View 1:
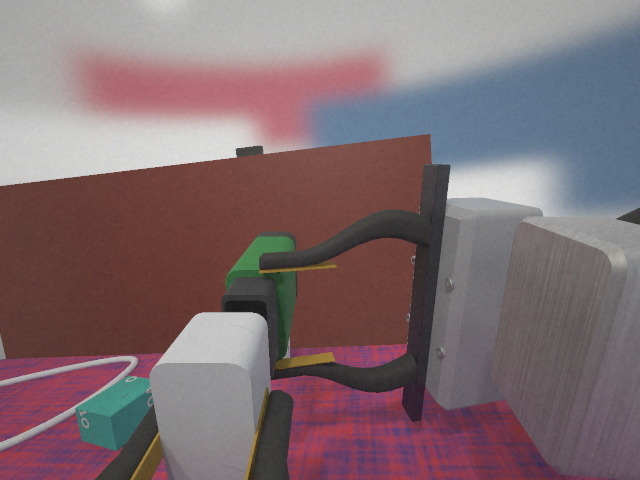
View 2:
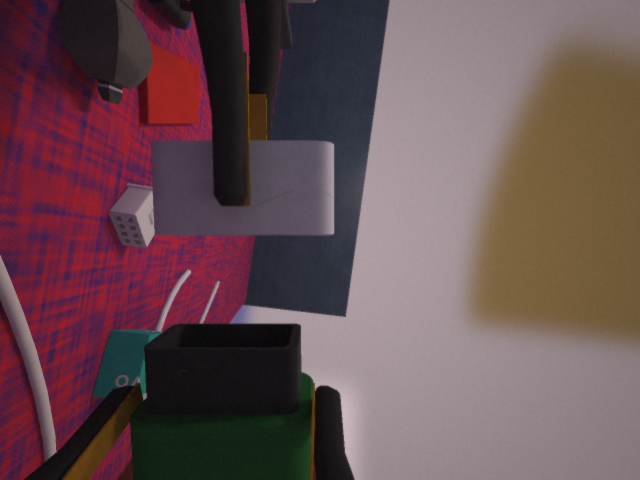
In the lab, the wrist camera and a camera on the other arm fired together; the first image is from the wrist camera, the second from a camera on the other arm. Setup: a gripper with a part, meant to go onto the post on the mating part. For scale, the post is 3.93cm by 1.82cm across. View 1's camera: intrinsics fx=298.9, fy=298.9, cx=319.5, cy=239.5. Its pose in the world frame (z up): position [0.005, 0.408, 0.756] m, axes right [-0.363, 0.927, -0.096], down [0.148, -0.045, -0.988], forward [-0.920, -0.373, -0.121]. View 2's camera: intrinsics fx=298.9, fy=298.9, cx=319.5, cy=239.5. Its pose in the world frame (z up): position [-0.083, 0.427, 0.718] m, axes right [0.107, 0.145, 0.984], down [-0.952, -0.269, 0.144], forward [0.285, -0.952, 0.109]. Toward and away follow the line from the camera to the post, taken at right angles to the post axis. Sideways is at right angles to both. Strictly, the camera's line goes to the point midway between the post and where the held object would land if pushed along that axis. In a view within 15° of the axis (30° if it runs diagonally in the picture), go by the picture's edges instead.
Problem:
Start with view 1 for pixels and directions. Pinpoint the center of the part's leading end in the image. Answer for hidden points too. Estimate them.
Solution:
[234, 376]
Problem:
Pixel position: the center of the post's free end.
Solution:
[247, 340]
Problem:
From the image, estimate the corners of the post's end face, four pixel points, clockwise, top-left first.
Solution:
[220, 294], [268, 294], [273, 382], [228, 382]
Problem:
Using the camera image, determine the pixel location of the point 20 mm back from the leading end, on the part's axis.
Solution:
[209, 439]
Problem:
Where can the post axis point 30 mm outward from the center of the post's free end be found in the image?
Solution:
[224, 401]
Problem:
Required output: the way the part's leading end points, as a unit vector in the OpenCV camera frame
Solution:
[0.00, -0.27, 0.96]
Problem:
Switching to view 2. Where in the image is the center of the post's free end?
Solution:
[229, 335]
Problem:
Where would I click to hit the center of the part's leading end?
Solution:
[251, 233]
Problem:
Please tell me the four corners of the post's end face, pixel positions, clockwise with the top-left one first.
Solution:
[139, 349], [174, 323], [301, 323], [297, 349]
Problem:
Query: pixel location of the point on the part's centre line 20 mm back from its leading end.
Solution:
[250, 155]
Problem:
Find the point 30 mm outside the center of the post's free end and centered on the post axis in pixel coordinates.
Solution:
[226, 227]
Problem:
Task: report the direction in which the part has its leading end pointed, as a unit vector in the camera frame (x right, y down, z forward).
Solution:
[0.00, 1.00, 0.08]
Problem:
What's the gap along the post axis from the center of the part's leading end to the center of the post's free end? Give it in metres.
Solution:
0.0287 m
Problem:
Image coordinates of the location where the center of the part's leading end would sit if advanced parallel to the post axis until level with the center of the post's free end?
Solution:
[253, 339]
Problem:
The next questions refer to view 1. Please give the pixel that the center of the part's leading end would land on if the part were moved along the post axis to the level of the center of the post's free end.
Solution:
[254, 323]
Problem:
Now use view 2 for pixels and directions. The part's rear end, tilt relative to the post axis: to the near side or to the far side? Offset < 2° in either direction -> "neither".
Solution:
neither
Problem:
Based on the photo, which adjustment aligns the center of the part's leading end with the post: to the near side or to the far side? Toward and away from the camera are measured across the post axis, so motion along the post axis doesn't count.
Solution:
far side
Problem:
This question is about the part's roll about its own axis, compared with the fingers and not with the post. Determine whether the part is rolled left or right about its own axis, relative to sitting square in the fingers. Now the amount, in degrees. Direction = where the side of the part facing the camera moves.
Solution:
0°
